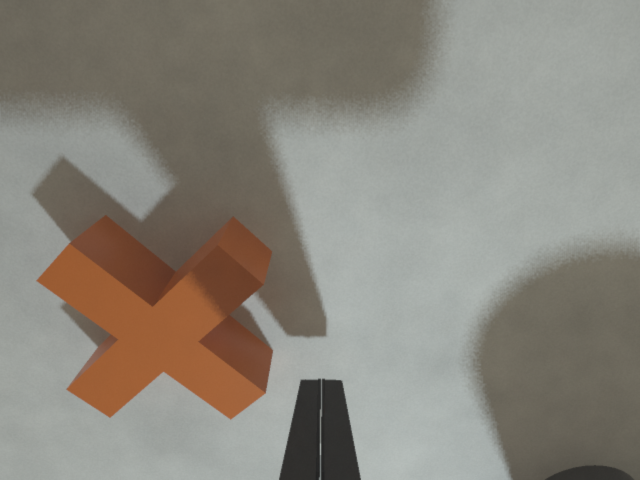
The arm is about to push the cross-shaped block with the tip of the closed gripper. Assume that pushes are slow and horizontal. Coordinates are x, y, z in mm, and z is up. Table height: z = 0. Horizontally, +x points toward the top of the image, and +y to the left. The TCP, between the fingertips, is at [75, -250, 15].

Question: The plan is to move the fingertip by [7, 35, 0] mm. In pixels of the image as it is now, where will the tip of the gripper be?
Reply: [218, 369]

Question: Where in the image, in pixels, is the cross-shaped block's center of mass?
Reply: [169, 320]

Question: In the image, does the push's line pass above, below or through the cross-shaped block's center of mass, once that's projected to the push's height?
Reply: Below it

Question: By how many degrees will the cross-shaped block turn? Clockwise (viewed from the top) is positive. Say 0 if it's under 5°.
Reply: 20
